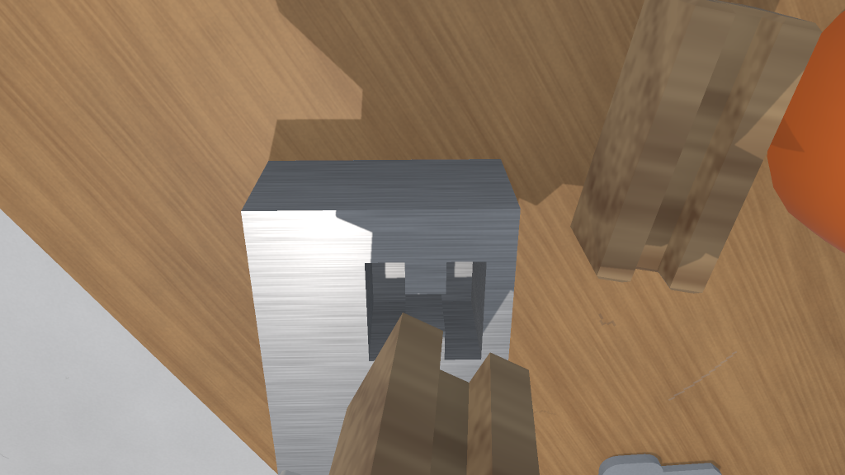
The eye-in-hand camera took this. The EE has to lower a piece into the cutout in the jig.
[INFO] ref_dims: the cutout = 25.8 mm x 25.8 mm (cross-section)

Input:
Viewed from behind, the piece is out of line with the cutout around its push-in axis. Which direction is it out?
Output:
Clockwise

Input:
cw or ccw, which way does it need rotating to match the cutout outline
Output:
ccw

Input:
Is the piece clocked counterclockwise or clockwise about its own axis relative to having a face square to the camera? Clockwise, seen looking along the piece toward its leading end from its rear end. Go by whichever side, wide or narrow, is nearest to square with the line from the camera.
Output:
clockwise

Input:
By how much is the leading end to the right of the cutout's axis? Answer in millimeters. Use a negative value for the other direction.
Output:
1.1

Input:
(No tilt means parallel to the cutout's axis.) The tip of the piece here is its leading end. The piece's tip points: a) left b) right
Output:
b

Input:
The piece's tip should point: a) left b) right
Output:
a
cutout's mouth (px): (425, 313)
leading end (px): (435, 385)
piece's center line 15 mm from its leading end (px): (429, 444)
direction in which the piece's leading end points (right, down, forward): [0.08, -0.45, 0.89]
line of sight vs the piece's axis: 40°
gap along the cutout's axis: 23.4 mm
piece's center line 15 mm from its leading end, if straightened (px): (439, 445)
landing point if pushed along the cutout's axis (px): (430, 315)
